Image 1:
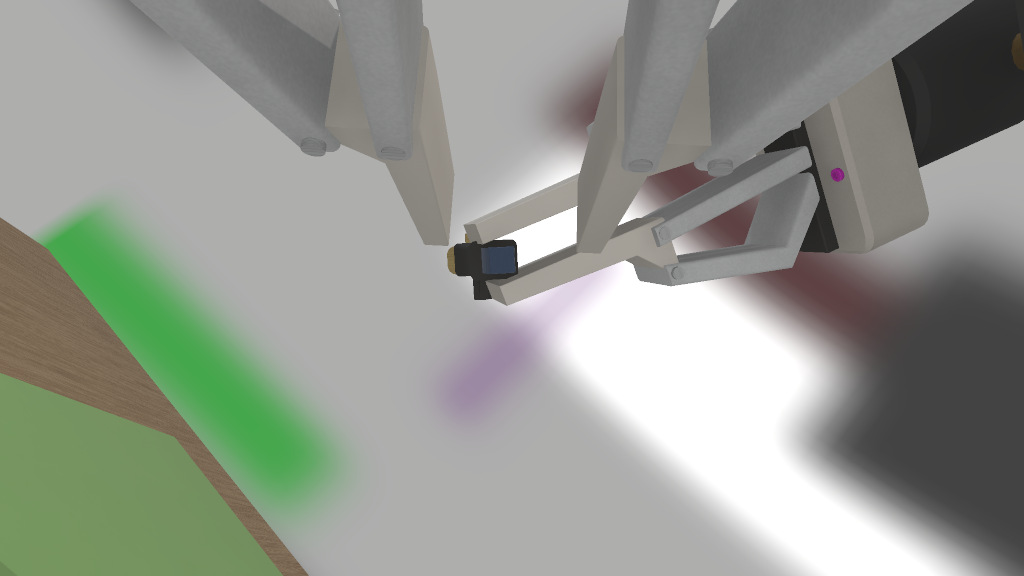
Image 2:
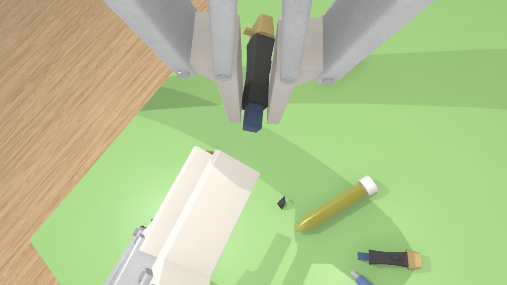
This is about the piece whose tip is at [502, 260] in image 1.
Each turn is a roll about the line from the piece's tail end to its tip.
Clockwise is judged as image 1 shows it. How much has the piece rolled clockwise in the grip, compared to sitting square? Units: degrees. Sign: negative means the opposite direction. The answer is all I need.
19
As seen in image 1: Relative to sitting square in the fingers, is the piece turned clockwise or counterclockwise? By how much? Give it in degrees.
Clockwise, 19°
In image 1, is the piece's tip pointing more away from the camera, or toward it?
Toward
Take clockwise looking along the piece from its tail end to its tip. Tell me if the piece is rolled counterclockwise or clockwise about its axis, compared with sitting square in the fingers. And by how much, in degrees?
Counterclockwise, 19°
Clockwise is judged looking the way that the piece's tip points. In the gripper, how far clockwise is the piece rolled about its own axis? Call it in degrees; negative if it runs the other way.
-19
